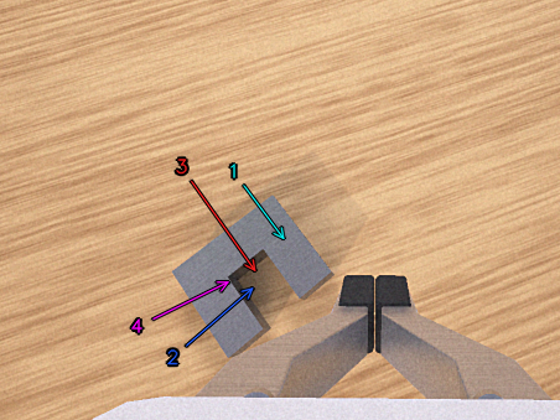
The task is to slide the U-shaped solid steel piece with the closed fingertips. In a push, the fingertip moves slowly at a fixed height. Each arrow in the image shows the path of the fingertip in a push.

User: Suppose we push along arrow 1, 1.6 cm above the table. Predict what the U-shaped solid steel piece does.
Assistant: It slides, and turns clockwise by about 35° (seen from above).
